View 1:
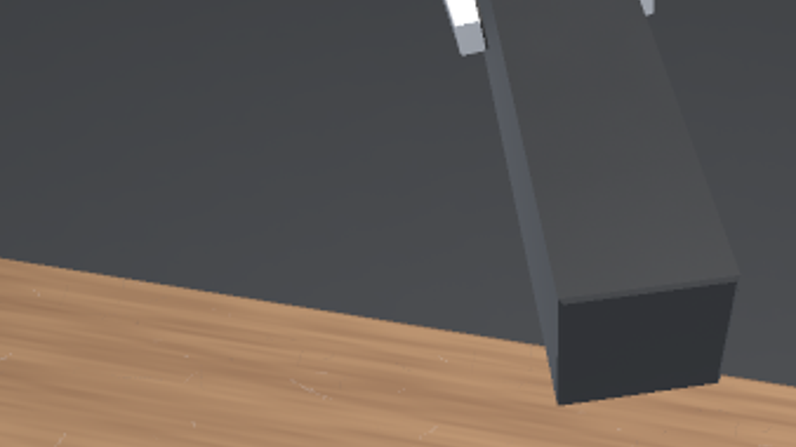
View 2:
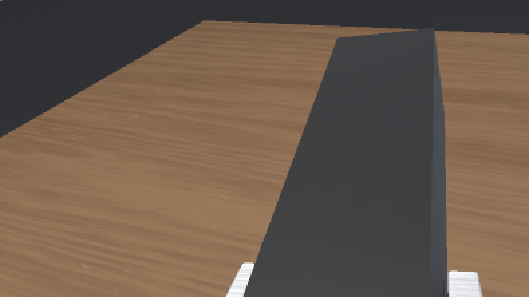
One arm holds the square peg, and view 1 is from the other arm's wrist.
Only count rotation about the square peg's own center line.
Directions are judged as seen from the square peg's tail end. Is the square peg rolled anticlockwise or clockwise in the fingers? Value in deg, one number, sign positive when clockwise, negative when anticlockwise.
-8
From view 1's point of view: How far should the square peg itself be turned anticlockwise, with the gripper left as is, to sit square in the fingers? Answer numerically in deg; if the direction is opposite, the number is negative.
8
